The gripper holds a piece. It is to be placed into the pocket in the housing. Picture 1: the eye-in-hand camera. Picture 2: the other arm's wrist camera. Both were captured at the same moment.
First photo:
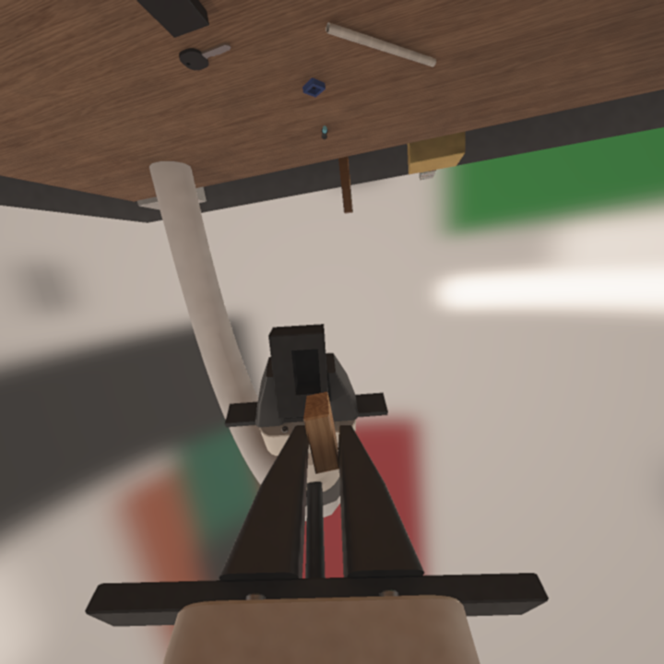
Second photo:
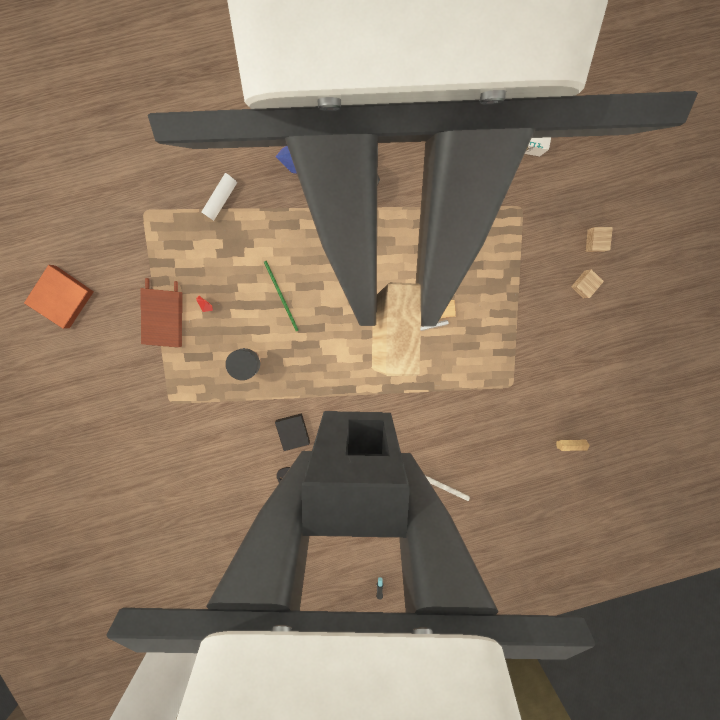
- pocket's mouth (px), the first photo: [306, 372]
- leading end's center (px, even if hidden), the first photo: [321, 416]
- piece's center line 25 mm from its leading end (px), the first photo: [322, 440]
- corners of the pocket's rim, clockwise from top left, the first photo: [291, 350], [318, 348], [321, 393], [295, 395]
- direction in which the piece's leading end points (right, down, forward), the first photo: [-0.04, -0.10, 0.99]
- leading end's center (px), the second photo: [392, 372]
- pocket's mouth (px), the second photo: [366, 435]
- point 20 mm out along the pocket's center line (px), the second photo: [368, 389]
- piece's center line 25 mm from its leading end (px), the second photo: [394, 301]
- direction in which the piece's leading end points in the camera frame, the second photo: [-0.02, 1.00, 0.02]
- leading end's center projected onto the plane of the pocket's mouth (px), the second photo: [389, 450]
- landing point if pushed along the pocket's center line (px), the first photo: [320, 387]
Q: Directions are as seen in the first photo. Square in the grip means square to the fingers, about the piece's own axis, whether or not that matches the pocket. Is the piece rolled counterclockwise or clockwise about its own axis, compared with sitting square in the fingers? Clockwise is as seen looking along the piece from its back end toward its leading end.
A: counterclockwise
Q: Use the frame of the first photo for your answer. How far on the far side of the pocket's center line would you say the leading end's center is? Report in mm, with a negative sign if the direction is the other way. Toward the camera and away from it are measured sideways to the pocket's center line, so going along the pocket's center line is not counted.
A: 10.2
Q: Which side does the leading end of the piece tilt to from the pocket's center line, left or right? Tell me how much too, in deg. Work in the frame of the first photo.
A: right, 1 deg
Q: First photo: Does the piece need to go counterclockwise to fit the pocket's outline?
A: No
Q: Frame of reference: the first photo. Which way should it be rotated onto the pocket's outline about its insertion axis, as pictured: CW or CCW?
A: CW
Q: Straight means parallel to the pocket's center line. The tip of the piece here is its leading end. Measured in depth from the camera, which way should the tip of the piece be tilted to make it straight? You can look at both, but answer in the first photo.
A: Toward the camera
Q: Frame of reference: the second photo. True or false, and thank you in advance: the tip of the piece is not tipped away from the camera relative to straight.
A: True
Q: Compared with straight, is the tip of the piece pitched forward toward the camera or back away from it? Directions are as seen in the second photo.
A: The tip is pitched forward toward the camera.
